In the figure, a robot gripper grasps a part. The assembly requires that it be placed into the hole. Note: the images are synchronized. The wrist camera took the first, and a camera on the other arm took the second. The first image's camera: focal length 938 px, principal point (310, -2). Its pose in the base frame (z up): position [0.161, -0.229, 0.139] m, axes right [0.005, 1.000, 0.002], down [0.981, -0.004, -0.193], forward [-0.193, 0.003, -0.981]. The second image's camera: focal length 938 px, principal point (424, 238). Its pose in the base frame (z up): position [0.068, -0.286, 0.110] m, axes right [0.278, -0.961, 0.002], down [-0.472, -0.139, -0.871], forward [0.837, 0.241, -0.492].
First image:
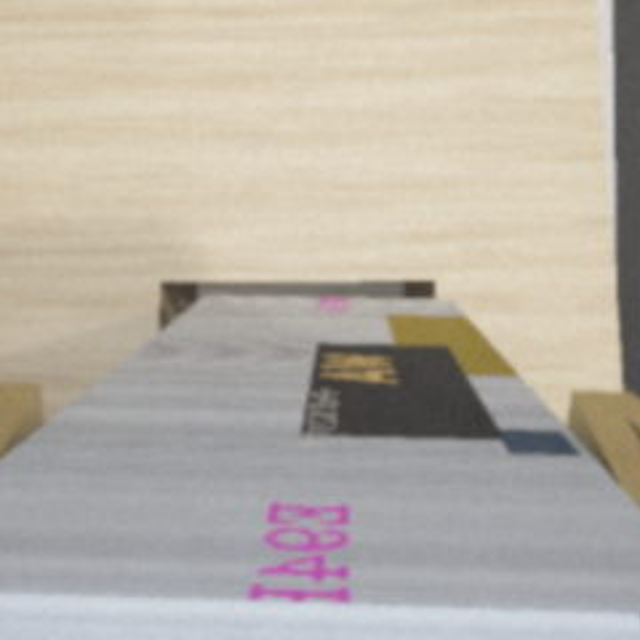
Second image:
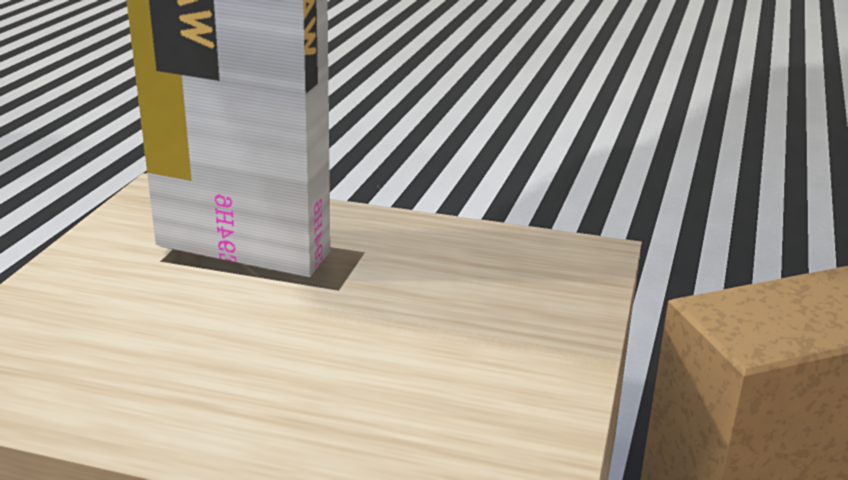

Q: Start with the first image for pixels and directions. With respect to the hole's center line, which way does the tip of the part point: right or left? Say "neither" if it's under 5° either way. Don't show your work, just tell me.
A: neither
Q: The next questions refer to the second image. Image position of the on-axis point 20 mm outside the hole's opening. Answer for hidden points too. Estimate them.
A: (251, 133)
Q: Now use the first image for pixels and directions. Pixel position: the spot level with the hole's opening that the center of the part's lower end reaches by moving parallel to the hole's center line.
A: (328, 335)
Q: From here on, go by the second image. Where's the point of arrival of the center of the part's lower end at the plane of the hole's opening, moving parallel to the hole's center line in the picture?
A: (243, 254)
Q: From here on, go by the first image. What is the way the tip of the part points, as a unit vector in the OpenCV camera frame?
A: [0.04, 0.19, 0.98]
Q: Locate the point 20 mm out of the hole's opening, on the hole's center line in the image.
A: (295, 378)
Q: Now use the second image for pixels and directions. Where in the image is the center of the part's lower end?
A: (243, 251)
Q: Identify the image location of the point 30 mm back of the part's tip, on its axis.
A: (230, 59)
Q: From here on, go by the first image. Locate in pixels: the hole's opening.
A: (297, 338)
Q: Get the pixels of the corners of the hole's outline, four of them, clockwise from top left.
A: (159, 281), (435, 280), (439, 396), (156, 398)
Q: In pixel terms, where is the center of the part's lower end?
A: (328, 336)
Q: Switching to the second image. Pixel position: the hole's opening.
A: (263, 257)
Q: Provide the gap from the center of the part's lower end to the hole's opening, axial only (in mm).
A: 1 mm
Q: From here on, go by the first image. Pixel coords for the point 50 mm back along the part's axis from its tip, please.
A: (308, 501)
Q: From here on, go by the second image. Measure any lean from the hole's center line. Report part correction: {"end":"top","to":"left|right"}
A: {"end":"top","to":"left"}
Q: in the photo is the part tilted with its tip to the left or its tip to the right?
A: left
